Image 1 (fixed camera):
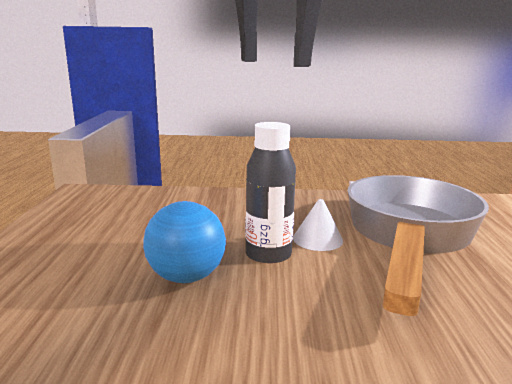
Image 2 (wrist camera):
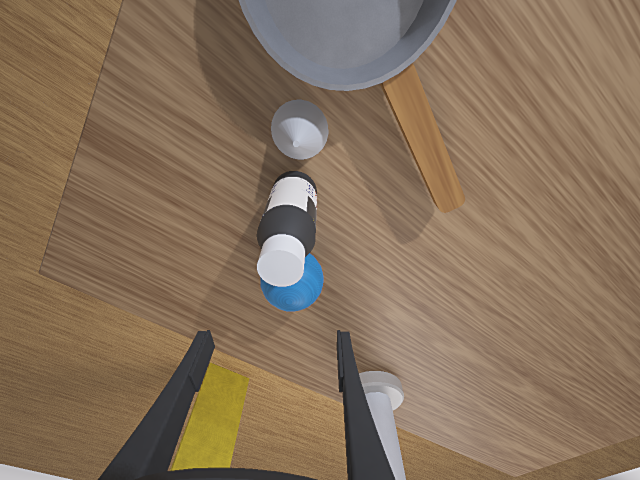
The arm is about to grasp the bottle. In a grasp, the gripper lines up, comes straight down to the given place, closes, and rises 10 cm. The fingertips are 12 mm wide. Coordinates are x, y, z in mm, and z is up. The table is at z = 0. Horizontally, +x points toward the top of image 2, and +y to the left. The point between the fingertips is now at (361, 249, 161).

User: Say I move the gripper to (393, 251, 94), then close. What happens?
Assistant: The fingers miss it, and close on air.

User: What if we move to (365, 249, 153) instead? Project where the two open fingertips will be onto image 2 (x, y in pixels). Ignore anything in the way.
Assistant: (216, 318) and (336, 318)

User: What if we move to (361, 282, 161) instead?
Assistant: (141, 337) and (264, 337)
